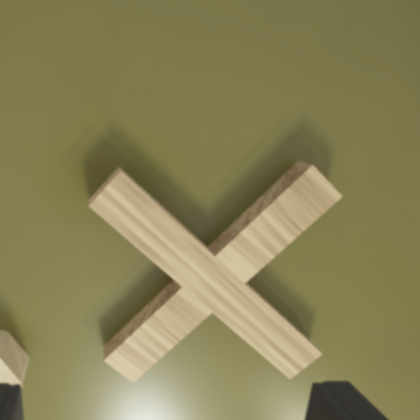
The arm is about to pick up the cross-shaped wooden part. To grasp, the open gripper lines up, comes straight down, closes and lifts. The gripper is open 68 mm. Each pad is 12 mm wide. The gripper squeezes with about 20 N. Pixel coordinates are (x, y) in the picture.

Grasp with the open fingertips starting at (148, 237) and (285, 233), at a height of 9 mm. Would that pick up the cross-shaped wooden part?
No.
